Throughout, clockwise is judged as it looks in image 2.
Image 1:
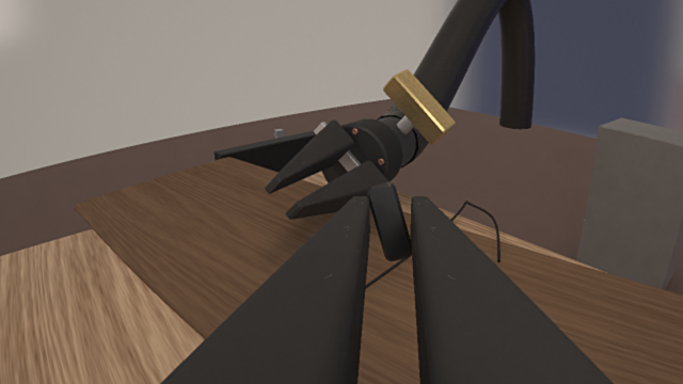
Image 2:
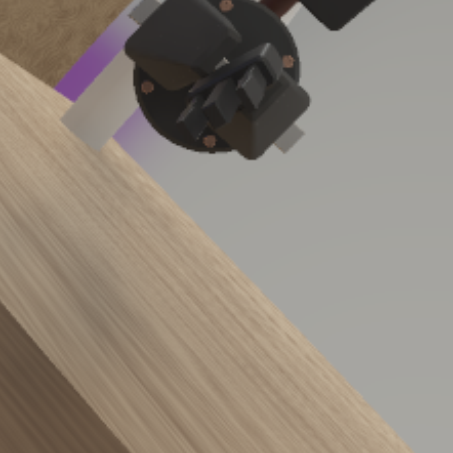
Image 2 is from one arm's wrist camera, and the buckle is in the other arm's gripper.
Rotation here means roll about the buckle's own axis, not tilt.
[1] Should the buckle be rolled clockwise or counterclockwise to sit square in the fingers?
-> counterclockwise
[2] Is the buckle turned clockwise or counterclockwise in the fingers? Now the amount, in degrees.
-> clockwise, 16°
